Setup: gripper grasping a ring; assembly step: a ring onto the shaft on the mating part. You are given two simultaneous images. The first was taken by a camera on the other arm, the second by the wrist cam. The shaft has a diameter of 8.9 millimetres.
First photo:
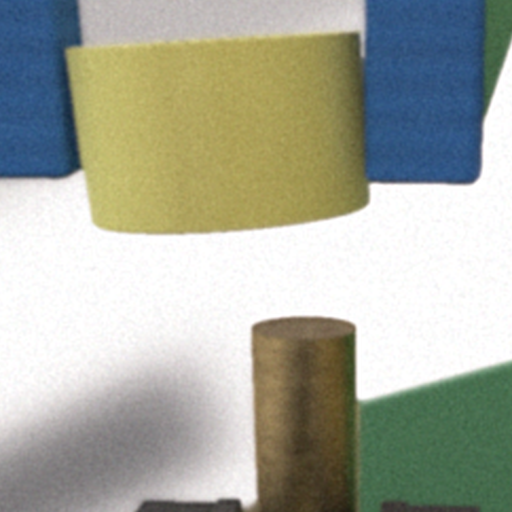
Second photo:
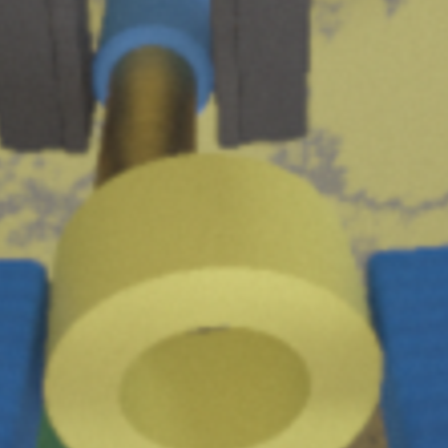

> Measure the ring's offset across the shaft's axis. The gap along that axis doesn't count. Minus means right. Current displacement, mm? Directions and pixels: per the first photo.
5.3 mm

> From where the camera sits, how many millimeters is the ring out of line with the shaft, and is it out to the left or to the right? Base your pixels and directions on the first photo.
5.3 mm, to the left

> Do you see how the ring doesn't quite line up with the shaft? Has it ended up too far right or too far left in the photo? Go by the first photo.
It's ended up too far left.

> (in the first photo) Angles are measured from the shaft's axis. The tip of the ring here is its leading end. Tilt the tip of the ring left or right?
Left

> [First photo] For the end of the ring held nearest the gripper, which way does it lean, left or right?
left

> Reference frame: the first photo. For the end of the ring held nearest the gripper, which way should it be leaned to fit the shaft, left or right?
right

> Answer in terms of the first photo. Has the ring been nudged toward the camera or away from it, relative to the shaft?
Toward it

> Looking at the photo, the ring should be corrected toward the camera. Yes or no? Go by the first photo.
No
